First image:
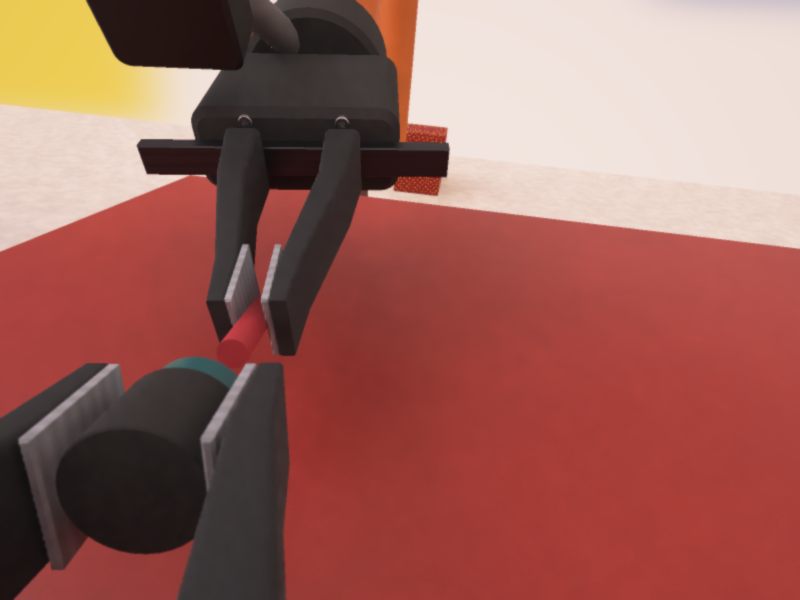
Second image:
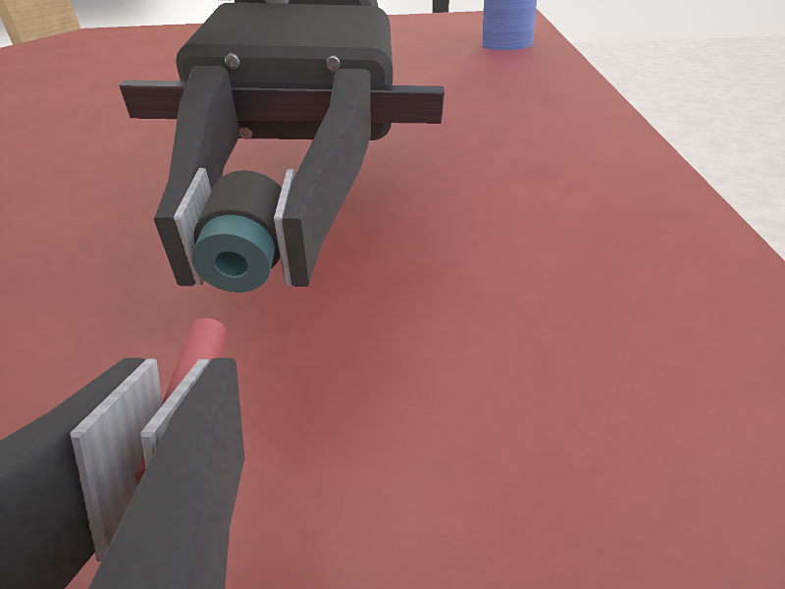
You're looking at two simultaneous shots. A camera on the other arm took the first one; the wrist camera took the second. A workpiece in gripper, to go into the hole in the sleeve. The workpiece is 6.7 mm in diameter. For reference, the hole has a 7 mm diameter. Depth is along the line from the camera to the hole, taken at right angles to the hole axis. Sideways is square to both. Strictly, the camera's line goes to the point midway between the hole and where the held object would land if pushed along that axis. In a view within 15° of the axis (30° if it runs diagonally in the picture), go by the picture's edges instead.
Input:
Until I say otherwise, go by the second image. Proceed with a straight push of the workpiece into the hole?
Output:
Yes. It's lined up and straight, so push it straight in.
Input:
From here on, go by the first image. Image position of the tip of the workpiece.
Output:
(232, 353)
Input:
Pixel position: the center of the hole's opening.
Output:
(199, 400)
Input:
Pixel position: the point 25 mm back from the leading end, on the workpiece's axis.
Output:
(260, 314)
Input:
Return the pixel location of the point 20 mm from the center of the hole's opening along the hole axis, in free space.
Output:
(232, 353)
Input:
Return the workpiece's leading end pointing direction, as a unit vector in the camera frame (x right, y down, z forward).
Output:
[0.03, 0.31, -0.95]
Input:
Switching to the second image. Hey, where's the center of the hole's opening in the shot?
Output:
(231, 264)
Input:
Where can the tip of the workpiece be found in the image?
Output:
(209, 330)
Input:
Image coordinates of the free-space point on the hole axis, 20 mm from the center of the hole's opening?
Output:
(208, 332)
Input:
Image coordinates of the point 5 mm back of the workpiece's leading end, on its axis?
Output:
(202, 350)
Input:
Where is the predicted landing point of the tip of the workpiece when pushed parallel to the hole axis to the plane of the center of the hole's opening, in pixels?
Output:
(231, 264)
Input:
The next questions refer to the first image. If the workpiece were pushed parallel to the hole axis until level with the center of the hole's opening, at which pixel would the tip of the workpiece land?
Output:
(199, 400)
